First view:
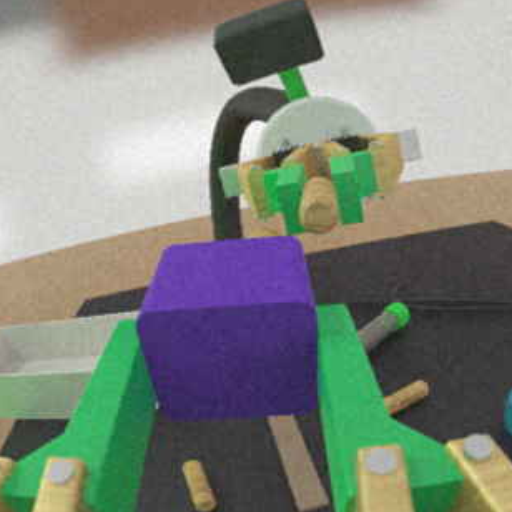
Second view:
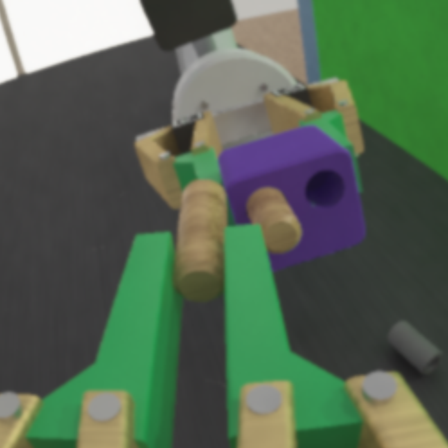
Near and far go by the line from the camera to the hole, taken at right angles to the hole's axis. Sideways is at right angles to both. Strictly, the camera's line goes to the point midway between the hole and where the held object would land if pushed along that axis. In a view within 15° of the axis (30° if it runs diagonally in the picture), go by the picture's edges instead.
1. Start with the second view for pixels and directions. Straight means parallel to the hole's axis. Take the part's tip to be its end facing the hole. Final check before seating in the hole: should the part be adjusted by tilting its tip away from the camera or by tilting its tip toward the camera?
It should be adjusted by tilting its tip 7° away from the camera.
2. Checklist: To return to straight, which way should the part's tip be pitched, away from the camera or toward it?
The tip should be pitched 7° away from the camera.
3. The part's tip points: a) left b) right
b
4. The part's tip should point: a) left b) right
a
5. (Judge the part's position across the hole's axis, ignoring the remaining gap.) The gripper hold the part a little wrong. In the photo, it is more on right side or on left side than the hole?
Left side
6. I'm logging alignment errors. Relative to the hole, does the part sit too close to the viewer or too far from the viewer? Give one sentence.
It sits too close to the viewer.
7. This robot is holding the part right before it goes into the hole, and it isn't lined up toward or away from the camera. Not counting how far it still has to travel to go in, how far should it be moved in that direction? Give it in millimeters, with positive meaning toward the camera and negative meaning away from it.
-17.7 mm
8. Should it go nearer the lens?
No
